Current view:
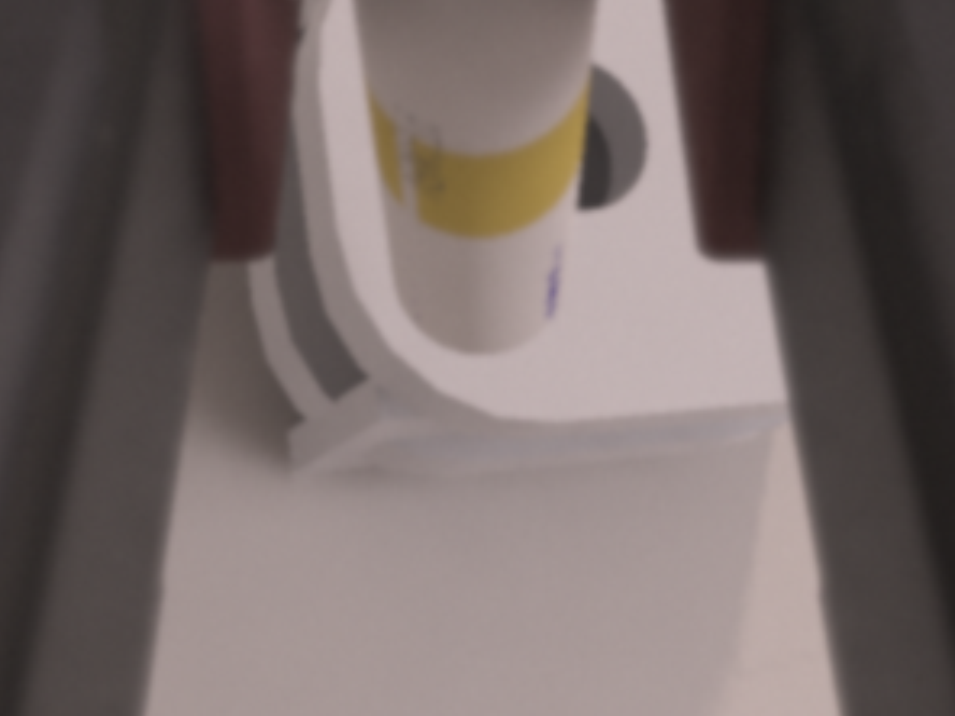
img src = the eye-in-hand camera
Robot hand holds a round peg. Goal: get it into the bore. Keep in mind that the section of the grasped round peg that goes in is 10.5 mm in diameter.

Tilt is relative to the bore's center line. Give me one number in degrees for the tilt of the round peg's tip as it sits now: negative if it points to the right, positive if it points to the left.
-21°
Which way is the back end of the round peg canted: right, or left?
It's canted left.
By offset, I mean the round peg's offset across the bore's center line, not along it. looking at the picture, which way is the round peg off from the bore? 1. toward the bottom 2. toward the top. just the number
1
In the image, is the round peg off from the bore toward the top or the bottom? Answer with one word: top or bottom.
bottom
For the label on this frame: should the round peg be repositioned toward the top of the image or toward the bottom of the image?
Top
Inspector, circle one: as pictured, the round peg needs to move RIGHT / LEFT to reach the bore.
Right
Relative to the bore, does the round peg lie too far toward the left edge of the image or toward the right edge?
It lies too far toward the left edge.
